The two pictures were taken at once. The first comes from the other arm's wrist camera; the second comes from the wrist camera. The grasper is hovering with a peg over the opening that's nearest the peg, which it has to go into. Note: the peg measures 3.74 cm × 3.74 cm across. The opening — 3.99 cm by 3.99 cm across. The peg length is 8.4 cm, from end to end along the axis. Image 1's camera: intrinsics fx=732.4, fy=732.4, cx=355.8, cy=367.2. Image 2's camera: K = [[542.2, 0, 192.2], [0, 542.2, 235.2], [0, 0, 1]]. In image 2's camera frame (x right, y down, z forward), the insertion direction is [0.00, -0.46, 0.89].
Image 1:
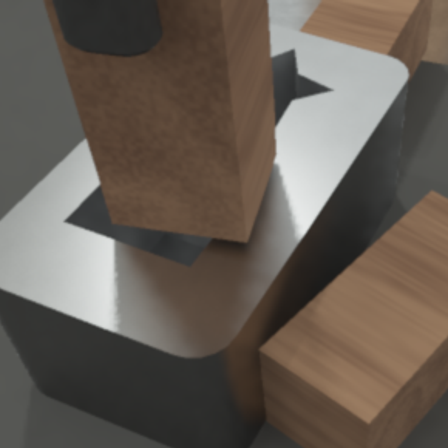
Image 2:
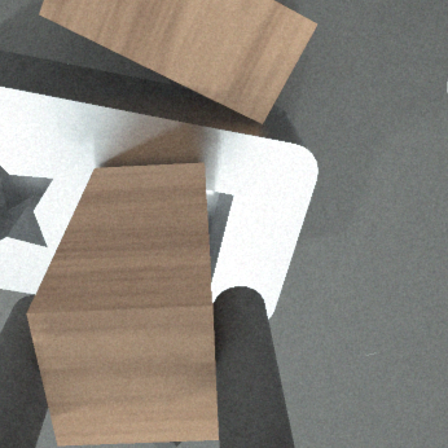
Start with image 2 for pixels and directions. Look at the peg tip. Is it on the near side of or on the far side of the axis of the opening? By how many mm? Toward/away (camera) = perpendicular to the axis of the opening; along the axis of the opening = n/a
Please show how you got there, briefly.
Image 2: tip at (154, 215), opening at (168, 234)
Image 1: tip at (198, 187), opening at (164, 198)
Let g be the gap along the axis, d the offset away from image 2's camera, and s the offset to the right in image 2
s ≈ -5.9 mm
In image 2 it looks -6.4 mm out along the axis: 0.46 g + 0.89 d + 0.03 s = -6.4
In image 1 it looks 1.5 mm out along the axis: 0.76 g + 0.38 d - 0.53 s = 1.5
Solving: g = 1.8 mm, d = -7.9 mm
=> near side, 7.9 mm
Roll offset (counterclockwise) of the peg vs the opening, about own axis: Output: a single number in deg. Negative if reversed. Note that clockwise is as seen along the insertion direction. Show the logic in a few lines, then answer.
Across its tip, its midline runs from (101, 217) to (206, 212)
Matched to the opening, that would run from (101, 206) to (205, 224)
So it's rolled about 14° counterclockwise
=> 14
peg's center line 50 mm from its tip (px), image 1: (169, 17)
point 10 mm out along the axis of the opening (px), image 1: (158, 170)
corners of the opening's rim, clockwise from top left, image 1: (142, 139), (259, 176), (190, 267), (63, 221)
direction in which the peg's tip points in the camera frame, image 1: [-0.04, 0.58, 0.81]
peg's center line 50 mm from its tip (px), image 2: (142, 293)
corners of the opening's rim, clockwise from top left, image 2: (121, 174), (234, 194), (210, 289), (107, 271)
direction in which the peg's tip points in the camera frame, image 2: [0.00, -0.46, 0.89]
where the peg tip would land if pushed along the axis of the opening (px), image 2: (154, 213)
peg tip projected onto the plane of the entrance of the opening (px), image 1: (199, 192)
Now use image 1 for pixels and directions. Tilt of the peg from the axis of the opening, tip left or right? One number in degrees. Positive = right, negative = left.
0
